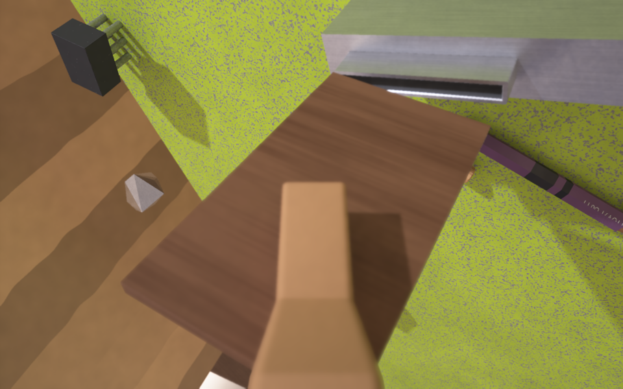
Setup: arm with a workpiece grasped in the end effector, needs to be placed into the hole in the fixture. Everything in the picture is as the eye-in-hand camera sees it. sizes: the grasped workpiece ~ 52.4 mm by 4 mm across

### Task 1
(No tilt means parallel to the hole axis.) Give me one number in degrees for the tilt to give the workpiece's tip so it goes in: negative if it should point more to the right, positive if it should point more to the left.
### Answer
+4°

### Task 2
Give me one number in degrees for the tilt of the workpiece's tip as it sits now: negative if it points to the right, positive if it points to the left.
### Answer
-4°

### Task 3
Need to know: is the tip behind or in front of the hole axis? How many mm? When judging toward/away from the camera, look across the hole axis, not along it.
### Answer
Behind, 2 mm

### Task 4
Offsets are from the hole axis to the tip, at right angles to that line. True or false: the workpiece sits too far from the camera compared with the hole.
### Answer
True

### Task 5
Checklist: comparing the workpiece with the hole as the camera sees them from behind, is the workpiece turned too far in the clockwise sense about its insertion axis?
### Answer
Yes

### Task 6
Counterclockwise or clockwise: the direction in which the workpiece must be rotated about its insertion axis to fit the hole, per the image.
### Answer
counterclockwise

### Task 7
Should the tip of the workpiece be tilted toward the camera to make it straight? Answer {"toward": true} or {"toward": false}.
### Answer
{"toward": true}

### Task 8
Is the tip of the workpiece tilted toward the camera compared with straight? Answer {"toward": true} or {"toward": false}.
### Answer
{"toward": false}

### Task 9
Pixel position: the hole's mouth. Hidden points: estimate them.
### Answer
(413, 86)

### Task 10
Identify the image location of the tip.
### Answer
(406, 102)

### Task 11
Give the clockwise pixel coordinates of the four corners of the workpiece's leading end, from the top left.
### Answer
(333, 71), (491, 125), (486, 135), (332, 82)

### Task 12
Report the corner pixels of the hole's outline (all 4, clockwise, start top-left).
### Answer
(338, 75), (502, 86), (501, 99), (341, 86)

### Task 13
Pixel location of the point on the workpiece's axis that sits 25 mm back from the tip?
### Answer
(373, 146)

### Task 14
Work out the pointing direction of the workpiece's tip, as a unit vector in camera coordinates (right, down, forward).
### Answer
[0.49, -0.62, 0.61]

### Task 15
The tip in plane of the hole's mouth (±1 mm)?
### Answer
No

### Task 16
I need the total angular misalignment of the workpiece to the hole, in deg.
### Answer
6°
